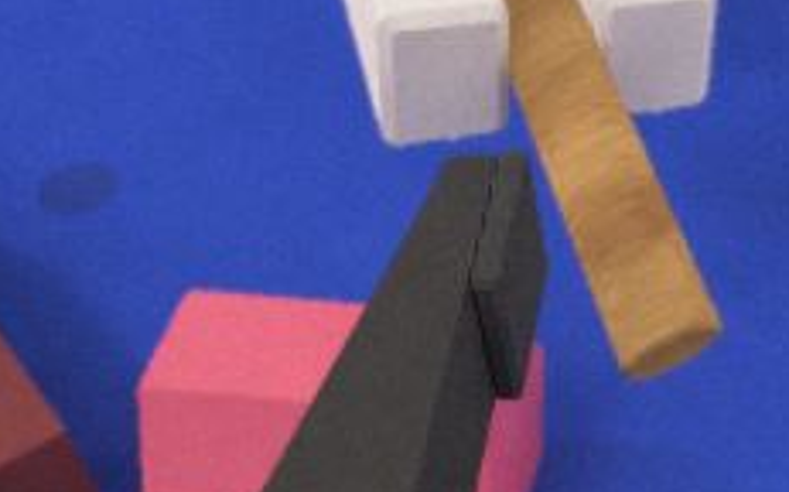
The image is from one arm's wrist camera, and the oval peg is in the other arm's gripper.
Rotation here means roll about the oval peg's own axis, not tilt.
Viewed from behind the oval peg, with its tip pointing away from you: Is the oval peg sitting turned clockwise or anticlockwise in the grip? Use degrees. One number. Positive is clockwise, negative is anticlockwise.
27
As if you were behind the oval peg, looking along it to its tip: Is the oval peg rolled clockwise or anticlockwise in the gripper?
clockwise
